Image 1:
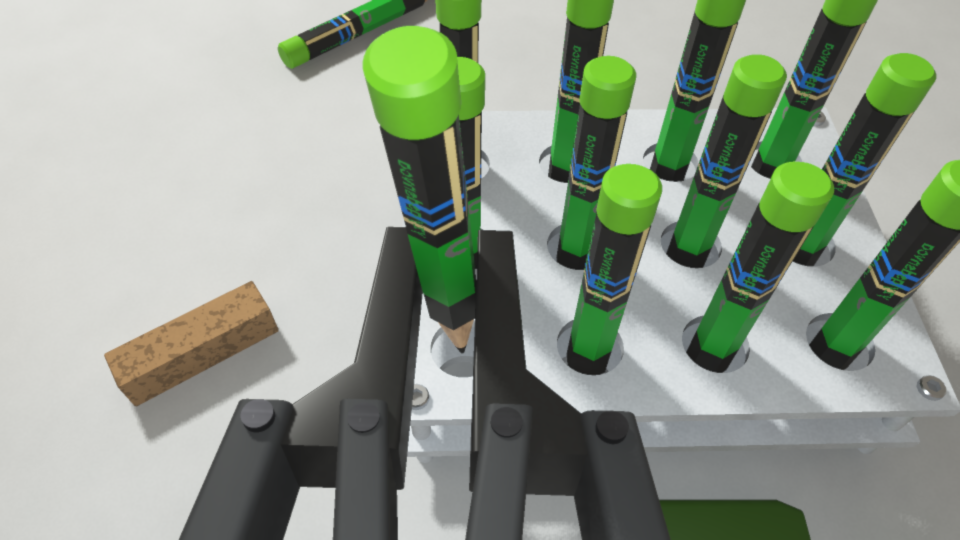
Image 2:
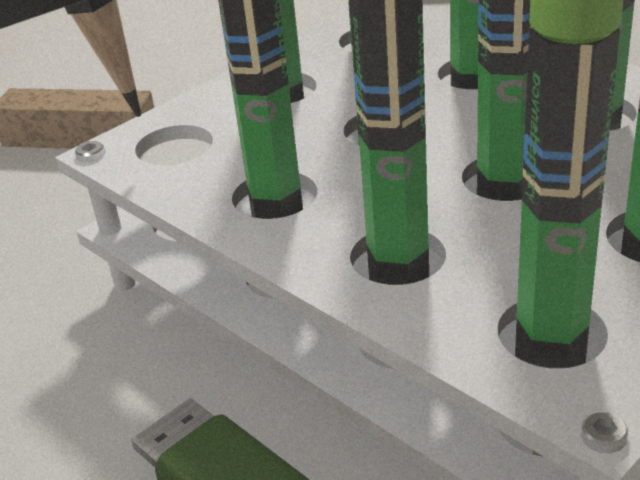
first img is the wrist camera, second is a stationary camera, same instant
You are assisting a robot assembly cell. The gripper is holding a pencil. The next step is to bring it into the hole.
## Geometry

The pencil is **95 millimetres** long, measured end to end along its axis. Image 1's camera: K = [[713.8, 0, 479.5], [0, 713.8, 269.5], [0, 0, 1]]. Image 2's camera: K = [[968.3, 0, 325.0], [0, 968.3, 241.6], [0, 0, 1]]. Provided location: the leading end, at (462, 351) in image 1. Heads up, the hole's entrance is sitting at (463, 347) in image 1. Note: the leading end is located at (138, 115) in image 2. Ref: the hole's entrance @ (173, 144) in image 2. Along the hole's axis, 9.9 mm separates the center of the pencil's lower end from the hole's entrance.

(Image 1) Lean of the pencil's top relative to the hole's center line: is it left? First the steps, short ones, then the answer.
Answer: Leading end at (462, 351)
50 mm back along its center line: (443, 246)
If it were straight, that would be at (458, 211)
The difference has a component of 15.6 px left
At about 5.8 px/mm, that's 15.6 / 5.8 = 2.7 mm
Its top leans asin(2.7 / 50) = 3° that way, so its leading end points right
Answer: Yes

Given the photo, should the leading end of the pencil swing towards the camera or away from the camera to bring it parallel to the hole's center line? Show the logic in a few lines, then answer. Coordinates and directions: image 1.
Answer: If it were straight, the pencil would be seen about 29° from end-on
It's seen about 21° from end-on
Its top leans 29 - 21 = 8° towards the camera, so its leading end points away from the camera
Answer: Towards

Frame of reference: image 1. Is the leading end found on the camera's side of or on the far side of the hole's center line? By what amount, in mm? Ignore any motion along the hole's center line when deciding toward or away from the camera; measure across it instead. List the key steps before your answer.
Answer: Image 1: leading end at (462, 351), hole at (463, 347)
Image 2: leading end at (138, 115), hole at (173, 144)
Let g be the gap along the axis, d the offset away from image 1's camera, and s the offset to the right in image 1
s ≈ -0.4 mm
In image 1 it looks -0.9 mm out along the axis: 0.49 g + 0.87 d = -0.9
In image 2 it looks 7.0 mm out along the axis: 0.87 g + 0.27 d - 0.41 s = 7.0
Solving: g = 9.9 mm, d = -6.6 mm
Answer: Camera's side, 6.6 mm

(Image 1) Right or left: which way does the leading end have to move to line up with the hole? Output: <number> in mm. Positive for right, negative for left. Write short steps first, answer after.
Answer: Leading end at (462, 351), hole at (463, 347)
Gap along the axis ≈ 9.9 mm
Pushed straight in, it lands at (462, 371)
Its miss has a component of 1.8 px left
Scale that way ≈ 4.07 px/mm
Offset = 1.8 / 4.07 = 0.4 mm
Answer: 0.4

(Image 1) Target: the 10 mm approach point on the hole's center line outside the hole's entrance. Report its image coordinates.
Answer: (463, 326)

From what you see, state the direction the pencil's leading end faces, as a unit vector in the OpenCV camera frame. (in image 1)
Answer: [0.04, 0.46, 0.89]

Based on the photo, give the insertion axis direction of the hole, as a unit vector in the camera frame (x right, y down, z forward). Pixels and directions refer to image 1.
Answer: [-0.01, 0.58, 0.81]

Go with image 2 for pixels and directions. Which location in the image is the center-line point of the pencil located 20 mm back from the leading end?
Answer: (103, 29)

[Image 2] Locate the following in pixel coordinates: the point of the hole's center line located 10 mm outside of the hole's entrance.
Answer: (165, 102)

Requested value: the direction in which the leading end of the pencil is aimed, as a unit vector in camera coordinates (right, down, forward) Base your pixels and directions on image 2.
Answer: [0.22, 0.74, 0.63]

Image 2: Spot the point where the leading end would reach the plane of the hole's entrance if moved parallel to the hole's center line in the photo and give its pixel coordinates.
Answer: (148, 157)

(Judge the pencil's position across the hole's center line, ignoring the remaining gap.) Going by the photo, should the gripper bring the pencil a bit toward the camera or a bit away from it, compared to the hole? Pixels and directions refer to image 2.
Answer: A bit away from the camera, 3.2 mm.

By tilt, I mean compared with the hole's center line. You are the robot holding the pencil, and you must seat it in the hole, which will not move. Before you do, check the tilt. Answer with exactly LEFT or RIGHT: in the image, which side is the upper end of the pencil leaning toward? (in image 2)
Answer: LEFT

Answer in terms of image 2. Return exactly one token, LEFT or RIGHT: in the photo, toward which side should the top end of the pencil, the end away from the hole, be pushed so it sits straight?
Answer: RIGHT
